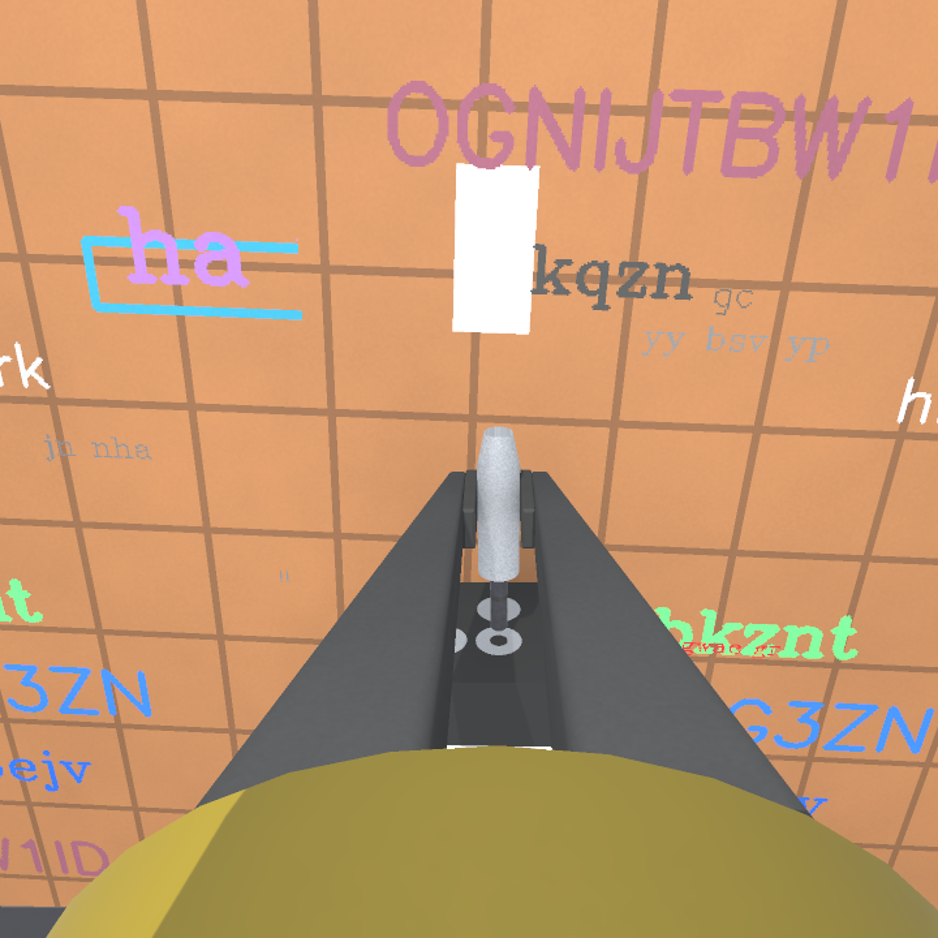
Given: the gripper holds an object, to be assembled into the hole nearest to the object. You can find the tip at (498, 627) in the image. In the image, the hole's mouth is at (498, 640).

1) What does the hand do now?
It's lined up and straight, so guide it straight in.
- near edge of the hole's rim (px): (498, 646)
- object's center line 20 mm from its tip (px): (498, 544)
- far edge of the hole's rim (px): (498, 635)
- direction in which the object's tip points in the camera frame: [0.02, 0.91, 0.41]
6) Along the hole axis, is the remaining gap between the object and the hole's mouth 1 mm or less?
no
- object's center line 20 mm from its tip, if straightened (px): (498, 544)
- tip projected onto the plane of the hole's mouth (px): (498, 641)
